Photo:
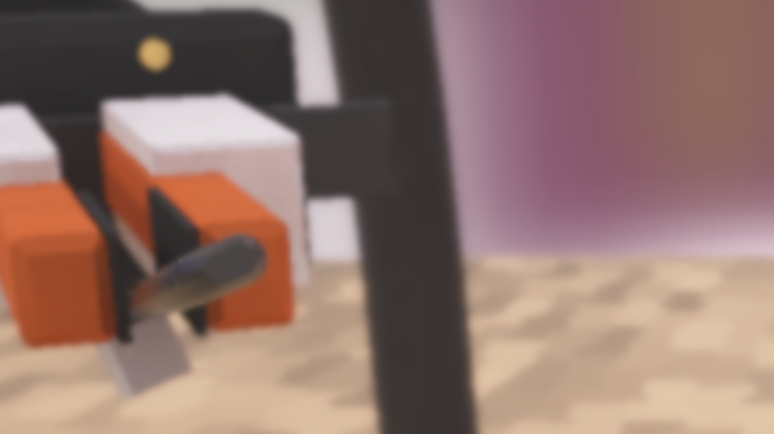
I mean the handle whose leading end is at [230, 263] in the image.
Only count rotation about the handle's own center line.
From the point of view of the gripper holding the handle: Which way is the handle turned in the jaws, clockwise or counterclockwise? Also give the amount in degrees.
Clockwise, 18 deg
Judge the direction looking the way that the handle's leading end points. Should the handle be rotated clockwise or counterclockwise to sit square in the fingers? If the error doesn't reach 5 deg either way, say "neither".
Counterclockwise
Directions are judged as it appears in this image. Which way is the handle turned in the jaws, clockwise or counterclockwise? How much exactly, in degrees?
Counterclockwise, 18 deg
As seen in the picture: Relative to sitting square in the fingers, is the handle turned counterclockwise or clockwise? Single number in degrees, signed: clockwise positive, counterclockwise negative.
-18
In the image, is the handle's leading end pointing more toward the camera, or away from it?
Toward
